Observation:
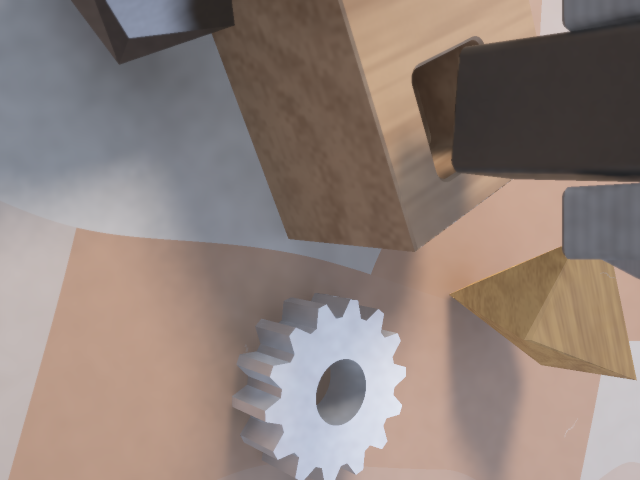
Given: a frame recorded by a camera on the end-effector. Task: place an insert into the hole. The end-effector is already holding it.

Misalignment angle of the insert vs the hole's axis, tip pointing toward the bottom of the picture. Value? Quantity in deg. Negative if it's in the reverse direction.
-2
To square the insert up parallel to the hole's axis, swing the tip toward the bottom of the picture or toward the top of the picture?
down
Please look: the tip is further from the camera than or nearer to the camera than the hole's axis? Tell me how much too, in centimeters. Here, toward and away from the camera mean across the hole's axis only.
nearer, 0.50 cm
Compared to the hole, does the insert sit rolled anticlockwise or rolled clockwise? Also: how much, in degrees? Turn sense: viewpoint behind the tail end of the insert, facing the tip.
clockwise, 28°
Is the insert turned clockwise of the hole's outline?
Yes.
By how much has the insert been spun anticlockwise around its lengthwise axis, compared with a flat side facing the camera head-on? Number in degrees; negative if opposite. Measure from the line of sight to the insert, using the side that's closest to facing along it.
-9
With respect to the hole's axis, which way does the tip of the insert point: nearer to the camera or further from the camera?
nearer
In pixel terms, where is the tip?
[487, 116]
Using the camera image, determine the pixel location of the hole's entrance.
[461, 108]
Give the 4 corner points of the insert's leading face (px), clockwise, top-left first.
[459, 51], [521, 71], [513, 174], [450, 166]
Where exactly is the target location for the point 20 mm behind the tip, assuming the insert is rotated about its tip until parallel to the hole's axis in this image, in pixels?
[622, 104]
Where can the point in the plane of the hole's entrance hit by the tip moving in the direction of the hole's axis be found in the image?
[441, 120]
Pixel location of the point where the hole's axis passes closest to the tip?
[507, 103]
